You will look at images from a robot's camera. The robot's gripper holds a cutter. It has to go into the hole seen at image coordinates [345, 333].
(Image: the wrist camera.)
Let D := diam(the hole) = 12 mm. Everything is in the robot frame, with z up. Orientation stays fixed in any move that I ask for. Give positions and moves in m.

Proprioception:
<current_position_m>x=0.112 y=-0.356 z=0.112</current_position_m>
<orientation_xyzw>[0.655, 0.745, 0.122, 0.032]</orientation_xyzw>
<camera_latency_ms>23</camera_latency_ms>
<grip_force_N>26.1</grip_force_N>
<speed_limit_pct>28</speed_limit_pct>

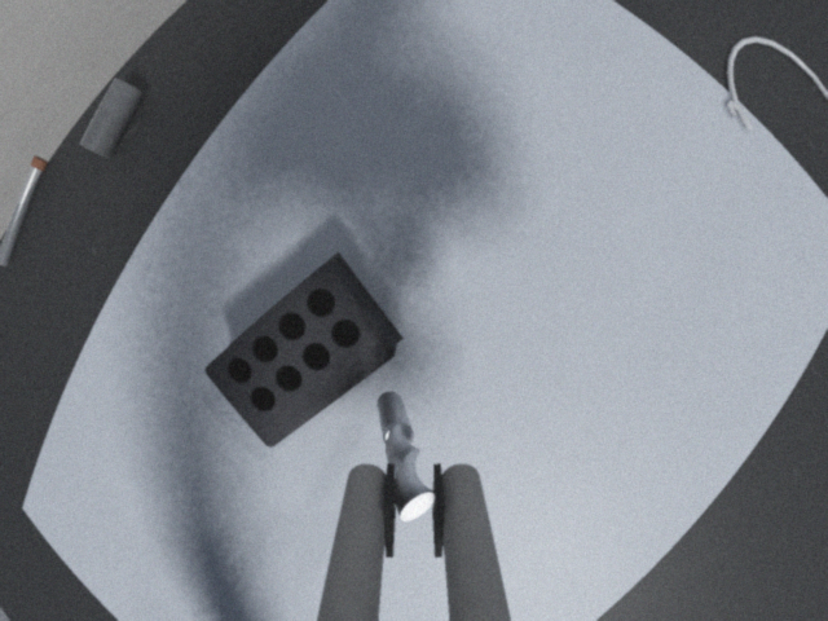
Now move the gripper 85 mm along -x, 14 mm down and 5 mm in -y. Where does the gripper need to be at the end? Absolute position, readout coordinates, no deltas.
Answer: x=0.027 y=-0.361 z=0.098
